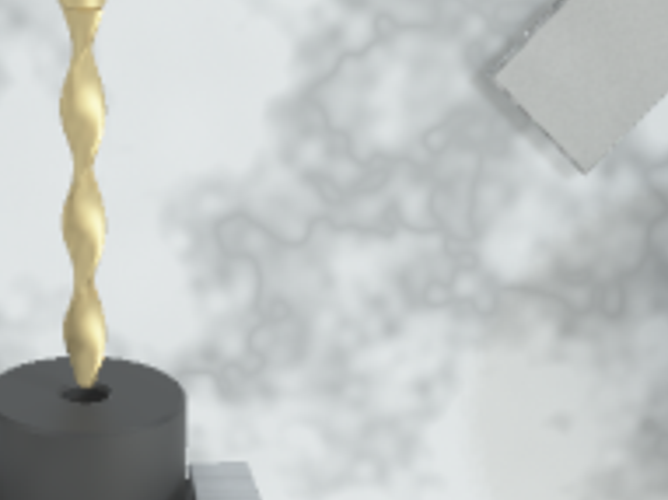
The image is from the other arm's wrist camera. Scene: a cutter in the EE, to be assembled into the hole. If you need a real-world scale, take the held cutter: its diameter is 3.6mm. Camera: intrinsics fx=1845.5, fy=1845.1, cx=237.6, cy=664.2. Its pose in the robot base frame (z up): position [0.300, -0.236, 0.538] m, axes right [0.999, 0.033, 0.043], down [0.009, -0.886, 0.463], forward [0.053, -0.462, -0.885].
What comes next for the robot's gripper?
It's lined up and straight, so push it straight in.
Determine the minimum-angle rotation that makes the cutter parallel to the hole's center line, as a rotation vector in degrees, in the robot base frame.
[0, 0, 0]
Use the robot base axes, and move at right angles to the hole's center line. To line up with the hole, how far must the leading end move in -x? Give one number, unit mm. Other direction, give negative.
0.0
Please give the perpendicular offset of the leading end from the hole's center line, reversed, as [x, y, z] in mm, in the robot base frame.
[0.0, 0.0, 0.0]
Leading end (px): [84, 379]
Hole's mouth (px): [84, 392]
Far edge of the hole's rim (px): [84, 383]
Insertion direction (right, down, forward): [-0.04, 0.86, 0.51]
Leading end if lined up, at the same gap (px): [84, 379]
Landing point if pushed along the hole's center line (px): [84, 392]
